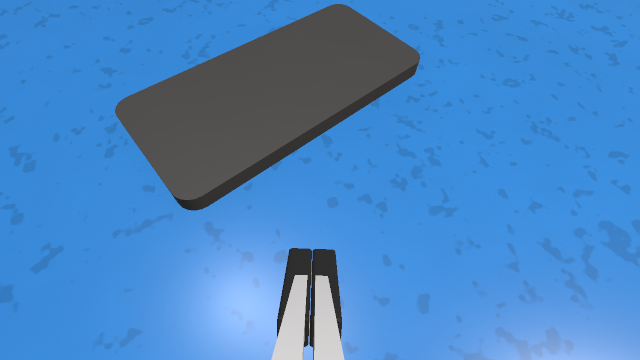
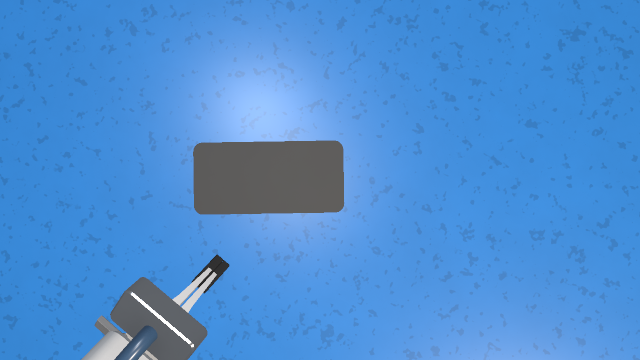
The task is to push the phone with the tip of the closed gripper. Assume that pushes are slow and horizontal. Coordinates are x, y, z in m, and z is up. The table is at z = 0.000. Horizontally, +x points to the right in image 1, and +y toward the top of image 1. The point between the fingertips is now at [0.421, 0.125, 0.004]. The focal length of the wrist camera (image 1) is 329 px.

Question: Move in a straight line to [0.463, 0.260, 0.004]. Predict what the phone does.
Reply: It slides, and turns counterclockwise by about 20° (seen from above).
